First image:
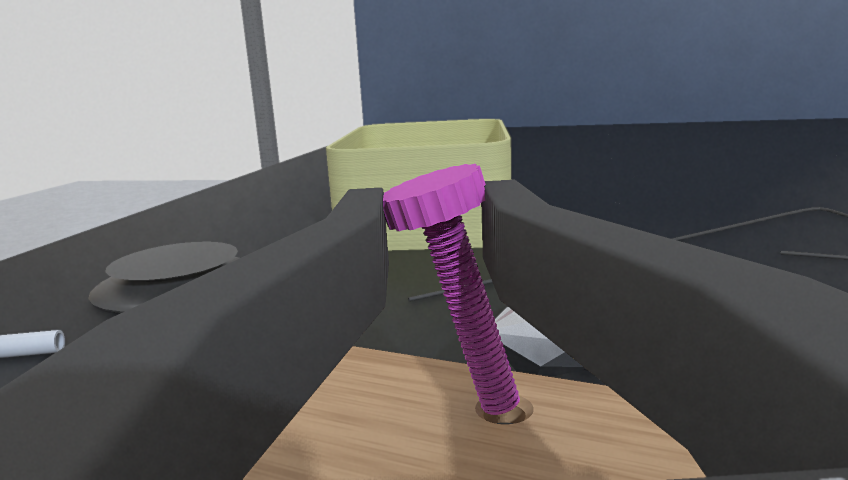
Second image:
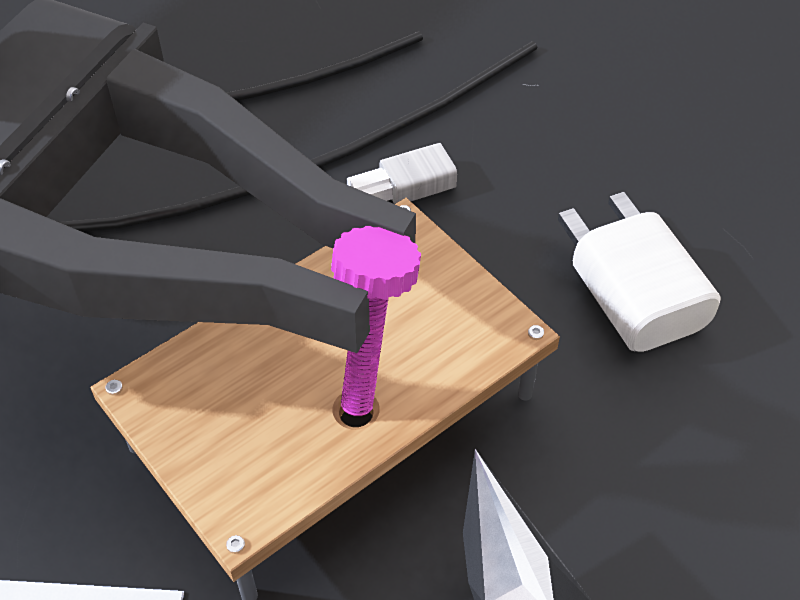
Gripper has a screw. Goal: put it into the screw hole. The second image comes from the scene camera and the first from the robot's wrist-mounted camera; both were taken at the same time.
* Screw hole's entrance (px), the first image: [504, 408]
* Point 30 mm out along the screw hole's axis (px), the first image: [501, 295]
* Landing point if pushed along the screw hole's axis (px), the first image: [501, 408]

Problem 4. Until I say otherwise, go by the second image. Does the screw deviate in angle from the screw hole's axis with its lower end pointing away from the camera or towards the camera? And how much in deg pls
12.9° towards

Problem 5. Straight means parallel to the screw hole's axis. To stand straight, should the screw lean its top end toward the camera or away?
toward

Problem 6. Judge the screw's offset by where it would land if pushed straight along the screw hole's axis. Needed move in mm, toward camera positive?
0.7 mm

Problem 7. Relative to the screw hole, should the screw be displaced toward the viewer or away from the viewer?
Toward the viewer
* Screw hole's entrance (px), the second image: [356, 409]
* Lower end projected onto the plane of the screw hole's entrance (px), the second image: [356, 407]
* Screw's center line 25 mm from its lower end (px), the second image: [364, 344]
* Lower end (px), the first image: [501, 403]

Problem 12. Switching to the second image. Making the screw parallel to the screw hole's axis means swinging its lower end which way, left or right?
Right

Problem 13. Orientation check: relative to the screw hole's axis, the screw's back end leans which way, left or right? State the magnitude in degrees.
7.6° right
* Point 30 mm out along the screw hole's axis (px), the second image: [353, 353]
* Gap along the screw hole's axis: 1.3 mm
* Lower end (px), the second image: [356, 405]
